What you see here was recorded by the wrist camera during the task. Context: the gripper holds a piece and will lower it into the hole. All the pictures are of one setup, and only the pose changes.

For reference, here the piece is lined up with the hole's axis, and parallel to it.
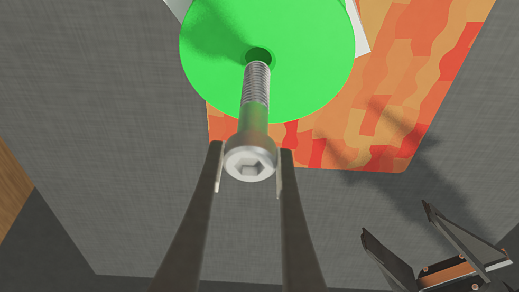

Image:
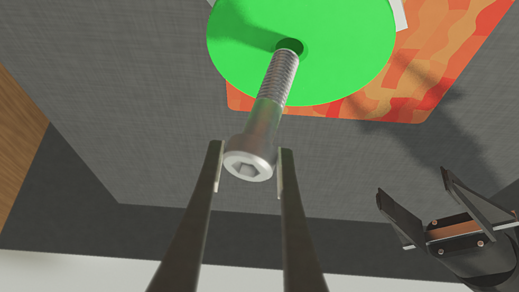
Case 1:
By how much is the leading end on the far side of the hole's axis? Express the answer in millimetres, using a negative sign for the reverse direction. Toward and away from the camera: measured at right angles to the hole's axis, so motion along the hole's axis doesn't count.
-2.0
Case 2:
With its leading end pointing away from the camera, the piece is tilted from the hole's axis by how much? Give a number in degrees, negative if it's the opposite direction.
3
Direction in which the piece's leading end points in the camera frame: [0.28, -0.81, 0.51]

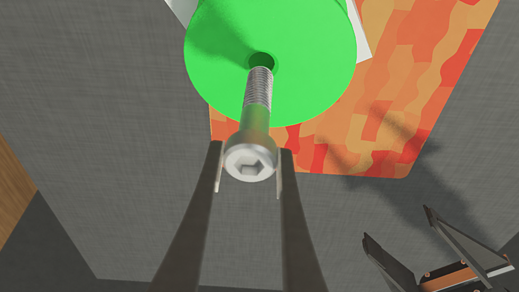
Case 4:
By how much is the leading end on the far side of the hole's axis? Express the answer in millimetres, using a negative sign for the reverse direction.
0.0
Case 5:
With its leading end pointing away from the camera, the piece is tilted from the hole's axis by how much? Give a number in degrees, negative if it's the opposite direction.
2
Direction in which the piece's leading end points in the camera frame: [0.07, -0.69, 0.72]

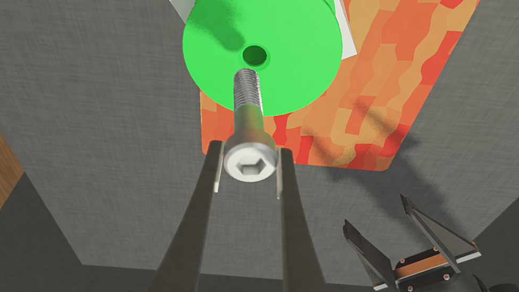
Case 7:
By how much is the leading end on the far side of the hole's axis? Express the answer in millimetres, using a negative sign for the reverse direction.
-3.9
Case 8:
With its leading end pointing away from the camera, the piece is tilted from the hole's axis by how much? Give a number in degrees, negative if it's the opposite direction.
5
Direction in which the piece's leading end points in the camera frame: [-0.06, -0.67, 0.74]

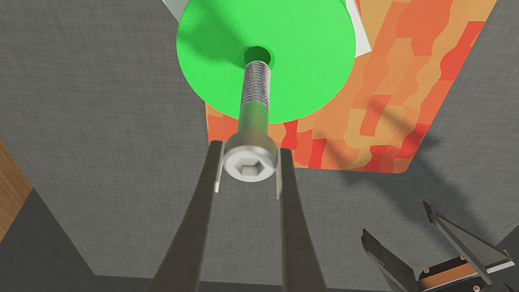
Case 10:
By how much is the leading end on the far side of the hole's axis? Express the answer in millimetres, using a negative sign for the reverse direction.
1.7
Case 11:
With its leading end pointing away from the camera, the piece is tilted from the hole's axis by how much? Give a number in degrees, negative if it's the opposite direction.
0
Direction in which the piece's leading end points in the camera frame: [0.04, -0.73, 0.68]

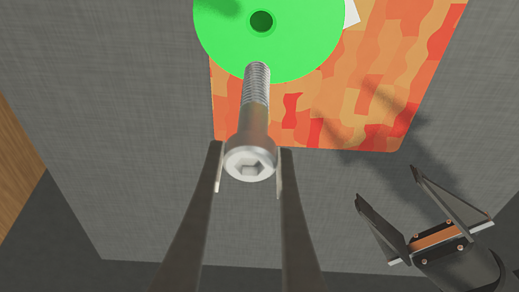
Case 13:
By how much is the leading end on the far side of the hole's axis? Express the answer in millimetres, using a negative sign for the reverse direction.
0.0
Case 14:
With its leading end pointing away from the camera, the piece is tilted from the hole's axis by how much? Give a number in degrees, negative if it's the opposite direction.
0
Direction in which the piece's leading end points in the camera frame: [0.04, -0.73, 0.68]

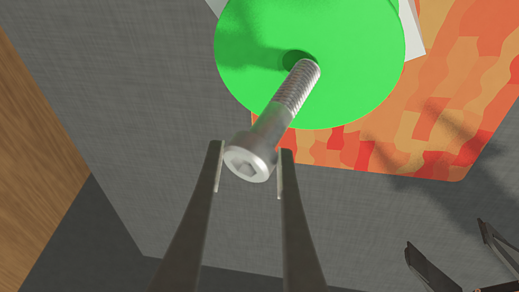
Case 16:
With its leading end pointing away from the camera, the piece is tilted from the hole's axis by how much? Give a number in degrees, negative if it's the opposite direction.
-6
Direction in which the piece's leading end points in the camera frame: [0.46, -0.71, 0.52]

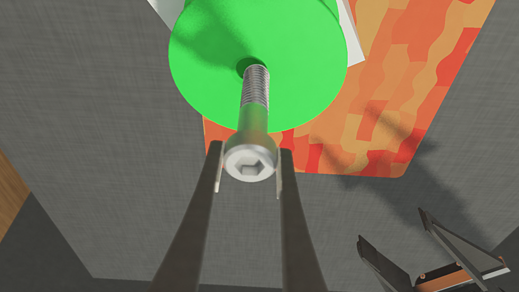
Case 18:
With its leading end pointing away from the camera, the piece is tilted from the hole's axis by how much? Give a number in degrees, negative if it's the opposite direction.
2
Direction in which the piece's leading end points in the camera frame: [0.03, -0.70, 0.71]
